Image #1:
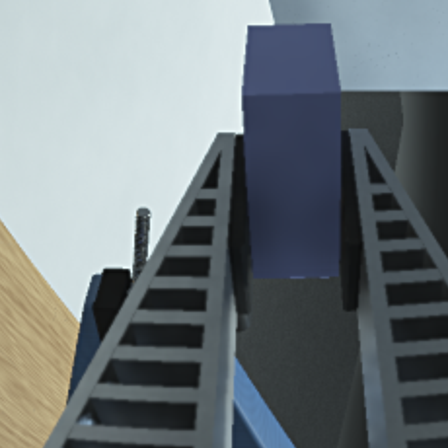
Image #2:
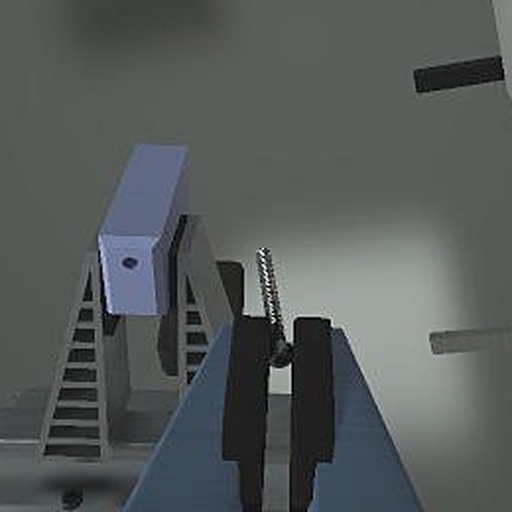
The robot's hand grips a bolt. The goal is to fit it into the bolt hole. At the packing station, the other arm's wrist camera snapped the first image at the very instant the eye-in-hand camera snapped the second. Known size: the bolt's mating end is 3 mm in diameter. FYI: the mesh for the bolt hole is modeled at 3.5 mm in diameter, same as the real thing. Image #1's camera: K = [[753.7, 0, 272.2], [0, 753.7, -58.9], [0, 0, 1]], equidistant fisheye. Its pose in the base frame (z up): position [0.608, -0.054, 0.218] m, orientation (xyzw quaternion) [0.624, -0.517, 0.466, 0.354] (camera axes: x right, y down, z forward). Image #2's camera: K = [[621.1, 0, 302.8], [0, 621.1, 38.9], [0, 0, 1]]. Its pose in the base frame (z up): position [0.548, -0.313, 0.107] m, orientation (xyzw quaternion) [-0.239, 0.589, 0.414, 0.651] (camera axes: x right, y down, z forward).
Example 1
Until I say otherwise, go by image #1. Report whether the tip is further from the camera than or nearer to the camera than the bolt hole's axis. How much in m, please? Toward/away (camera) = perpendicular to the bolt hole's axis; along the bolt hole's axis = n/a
0.0126 m further
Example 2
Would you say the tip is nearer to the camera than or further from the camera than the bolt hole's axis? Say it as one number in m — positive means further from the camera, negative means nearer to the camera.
0.0126
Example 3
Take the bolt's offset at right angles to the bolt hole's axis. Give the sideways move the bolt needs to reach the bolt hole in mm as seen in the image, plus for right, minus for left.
+28.0 mm
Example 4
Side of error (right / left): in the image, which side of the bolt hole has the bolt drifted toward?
Left
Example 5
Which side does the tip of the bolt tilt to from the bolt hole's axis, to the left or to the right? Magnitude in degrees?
10° right
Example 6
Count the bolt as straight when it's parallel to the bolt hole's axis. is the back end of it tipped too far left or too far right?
left
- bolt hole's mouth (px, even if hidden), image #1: (293, 219)
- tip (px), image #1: (143, 211)
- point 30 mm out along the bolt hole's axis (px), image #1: (296, 330)
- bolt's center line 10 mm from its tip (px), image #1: (141, 248)
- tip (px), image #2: (262, 252)
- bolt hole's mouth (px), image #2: (130, 263)
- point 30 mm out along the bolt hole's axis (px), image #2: (87, 390)
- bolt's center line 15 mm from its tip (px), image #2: (272, 310)
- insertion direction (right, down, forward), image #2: [0.00, -0.42, 0.91]
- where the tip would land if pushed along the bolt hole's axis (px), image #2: (264, 236)
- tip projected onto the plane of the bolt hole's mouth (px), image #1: (140, 192)
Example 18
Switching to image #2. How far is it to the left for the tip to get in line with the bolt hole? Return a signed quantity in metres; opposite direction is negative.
0.0272
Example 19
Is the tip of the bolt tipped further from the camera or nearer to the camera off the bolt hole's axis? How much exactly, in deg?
2° further
